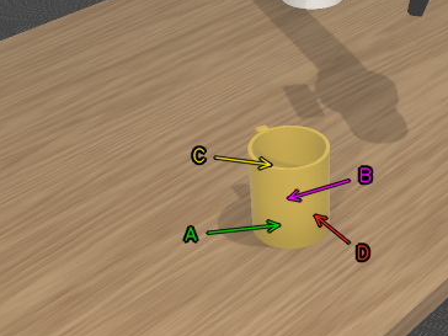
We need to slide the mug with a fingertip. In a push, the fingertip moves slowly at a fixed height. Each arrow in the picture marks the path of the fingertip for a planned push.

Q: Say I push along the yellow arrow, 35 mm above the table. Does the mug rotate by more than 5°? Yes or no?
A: Yes
